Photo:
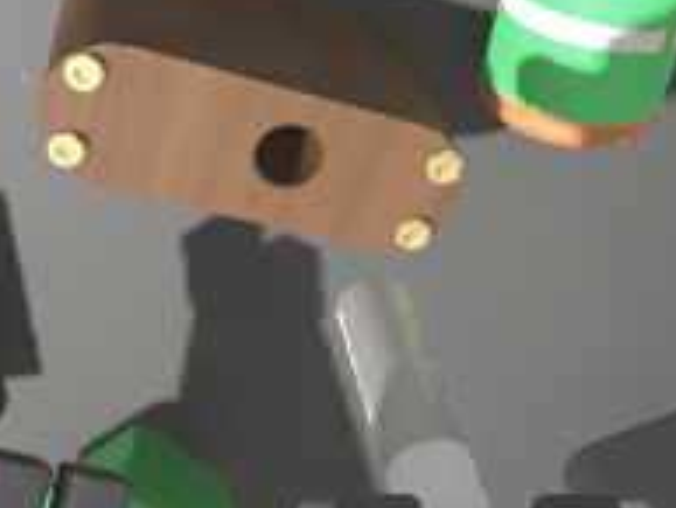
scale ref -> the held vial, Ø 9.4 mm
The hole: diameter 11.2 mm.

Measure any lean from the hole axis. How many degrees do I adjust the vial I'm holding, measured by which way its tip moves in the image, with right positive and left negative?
4°

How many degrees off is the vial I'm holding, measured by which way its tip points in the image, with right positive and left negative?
-4°

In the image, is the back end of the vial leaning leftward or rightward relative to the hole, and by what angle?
Rightward, 4°

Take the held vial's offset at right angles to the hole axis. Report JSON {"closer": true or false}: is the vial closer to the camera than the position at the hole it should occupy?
{"closer": true}

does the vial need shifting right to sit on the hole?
no

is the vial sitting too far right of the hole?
yes

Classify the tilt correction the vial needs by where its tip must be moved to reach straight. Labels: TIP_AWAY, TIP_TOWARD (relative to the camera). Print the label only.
TIP_AWAY
